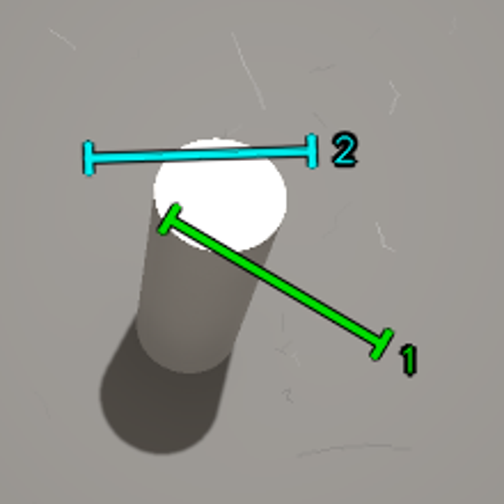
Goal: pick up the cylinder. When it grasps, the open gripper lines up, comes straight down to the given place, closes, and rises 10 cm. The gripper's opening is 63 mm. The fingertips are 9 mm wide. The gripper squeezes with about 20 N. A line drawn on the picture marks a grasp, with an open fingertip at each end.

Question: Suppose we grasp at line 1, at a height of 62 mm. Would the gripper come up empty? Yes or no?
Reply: Yes
